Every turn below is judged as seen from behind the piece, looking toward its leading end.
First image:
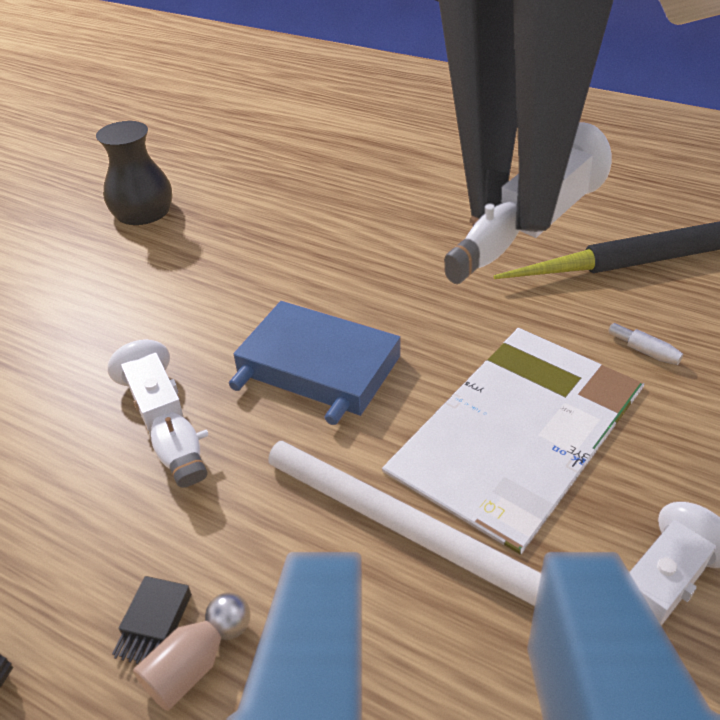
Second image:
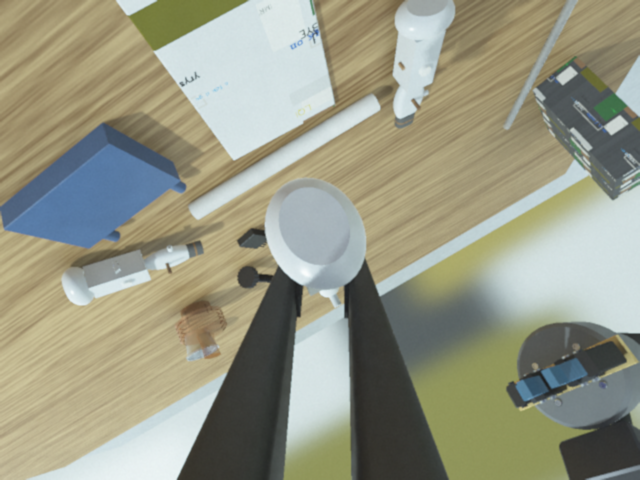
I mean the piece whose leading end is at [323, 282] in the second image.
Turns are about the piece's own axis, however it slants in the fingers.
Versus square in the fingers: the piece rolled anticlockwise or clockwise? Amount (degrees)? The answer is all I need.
anticlockwise, 28°
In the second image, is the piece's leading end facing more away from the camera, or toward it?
away
